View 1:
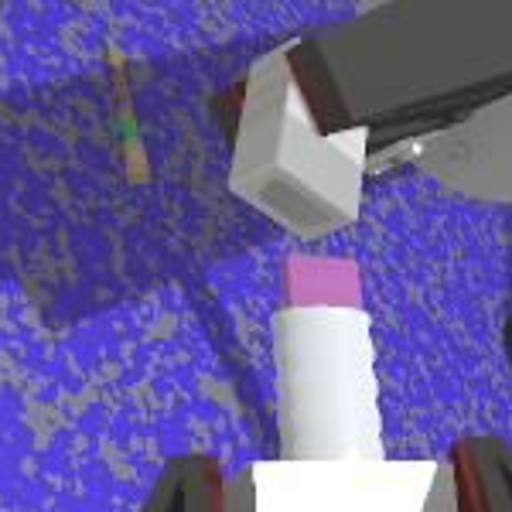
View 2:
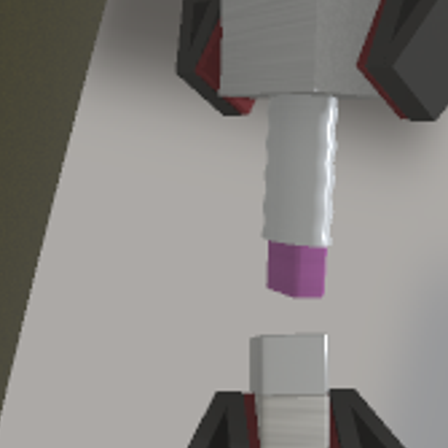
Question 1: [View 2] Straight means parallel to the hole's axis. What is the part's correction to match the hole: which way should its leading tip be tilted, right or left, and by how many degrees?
Right, 5 degrees

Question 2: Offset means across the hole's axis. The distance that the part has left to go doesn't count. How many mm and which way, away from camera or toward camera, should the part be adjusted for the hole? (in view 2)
5.6 mm away from the camera.

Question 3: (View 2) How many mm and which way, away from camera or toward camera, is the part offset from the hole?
5.6 mm toward the camera.

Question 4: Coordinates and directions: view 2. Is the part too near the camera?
Yes

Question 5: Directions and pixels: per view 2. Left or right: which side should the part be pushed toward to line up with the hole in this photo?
left

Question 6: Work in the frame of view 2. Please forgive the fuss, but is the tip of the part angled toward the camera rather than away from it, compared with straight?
No
